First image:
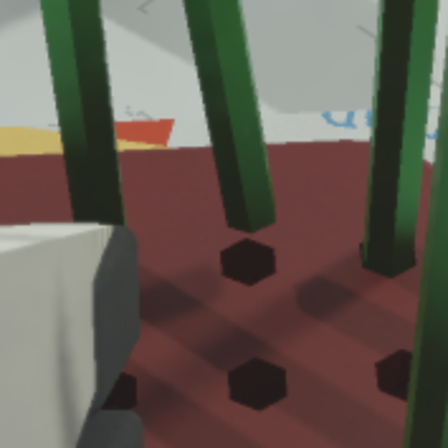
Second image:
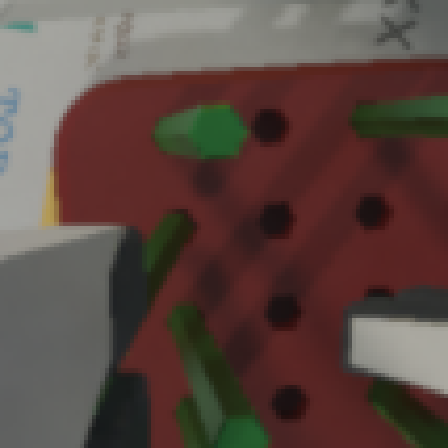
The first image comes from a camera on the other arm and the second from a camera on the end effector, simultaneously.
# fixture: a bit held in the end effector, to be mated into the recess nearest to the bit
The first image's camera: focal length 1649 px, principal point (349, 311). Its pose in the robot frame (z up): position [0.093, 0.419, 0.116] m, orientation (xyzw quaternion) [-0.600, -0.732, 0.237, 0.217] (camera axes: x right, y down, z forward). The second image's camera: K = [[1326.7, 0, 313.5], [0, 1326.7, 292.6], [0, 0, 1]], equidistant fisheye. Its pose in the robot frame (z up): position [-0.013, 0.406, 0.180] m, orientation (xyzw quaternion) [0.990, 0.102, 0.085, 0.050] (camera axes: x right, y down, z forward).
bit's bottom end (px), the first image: (252, 218)
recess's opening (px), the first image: (248, 261)
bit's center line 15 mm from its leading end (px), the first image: (226, 80)
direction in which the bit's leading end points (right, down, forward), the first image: [0.10, 0.73, 0.67]
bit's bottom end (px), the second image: (176, 228)
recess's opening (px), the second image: (178, 228)
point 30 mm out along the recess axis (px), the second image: (193, 246)
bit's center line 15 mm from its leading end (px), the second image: (161, 252)
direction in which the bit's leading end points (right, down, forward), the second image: [0.02, -0.24, 0.97]
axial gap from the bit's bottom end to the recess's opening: 5.4 mm
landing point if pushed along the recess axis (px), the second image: (173, 225)
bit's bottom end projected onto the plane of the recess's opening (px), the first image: (252, 256)
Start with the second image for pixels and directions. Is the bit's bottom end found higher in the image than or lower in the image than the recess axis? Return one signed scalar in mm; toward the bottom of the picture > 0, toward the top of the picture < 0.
-0.4
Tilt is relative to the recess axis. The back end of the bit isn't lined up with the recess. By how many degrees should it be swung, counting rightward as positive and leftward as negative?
+10°
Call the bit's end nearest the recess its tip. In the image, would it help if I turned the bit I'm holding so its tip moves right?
No
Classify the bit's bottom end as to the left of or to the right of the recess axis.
left
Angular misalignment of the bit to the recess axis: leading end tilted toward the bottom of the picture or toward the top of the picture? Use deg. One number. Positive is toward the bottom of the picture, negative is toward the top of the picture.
-7
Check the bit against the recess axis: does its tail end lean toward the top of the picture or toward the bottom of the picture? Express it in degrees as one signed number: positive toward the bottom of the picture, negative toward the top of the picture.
7
